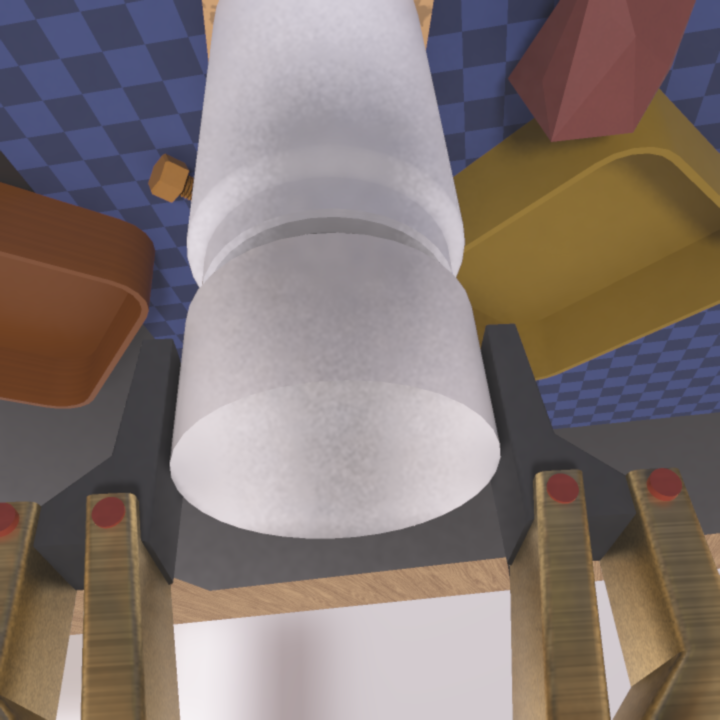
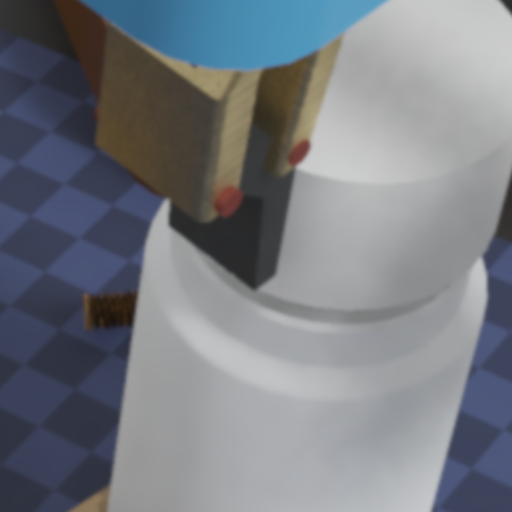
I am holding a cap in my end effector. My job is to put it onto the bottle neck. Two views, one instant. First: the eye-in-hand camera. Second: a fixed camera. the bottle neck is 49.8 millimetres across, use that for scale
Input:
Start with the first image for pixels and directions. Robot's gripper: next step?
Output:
It's lined up and straight, so guide it straight on.
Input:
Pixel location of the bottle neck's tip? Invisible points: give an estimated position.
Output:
[329, 308]
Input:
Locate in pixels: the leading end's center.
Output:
[331, 336]
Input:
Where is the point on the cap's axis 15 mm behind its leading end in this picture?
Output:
[334, 402]
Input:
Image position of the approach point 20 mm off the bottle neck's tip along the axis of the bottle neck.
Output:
[333, 392]
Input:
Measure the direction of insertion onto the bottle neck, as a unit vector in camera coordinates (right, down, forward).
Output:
[-0.06, -0.80, 0.60]
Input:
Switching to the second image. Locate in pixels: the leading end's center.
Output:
[331, 184]
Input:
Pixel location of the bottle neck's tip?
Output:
[327, 214]
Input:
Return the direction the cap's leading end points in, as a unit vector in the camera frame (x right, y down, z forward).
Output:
[-0.03, 0.66, 0.75]
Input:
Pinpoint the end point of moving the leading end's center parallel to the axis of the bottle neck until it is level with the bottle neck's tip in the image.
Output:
[325, 213]
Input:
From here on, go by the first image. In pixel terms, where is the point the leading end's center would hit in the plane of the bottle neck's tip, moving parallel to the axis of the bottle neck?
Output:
[329, 309]
